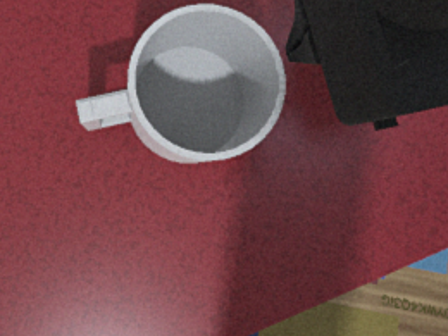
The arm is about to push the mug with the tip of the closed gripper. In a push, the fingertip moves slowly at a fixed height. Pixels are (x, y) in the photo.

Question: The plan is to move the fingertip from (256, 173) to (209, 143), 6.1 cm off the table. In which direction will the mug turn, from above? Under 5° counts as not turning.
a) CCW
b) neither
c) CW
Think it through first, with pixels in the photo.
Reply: In the photo, it goes mostly left.
The center of mass is at (184, 96). Projected to the push's height, it's at (187, 92).
The push's line passes below the center of mass.
Pushing left, below the center of mass, turns it clockwise.
Answer: c
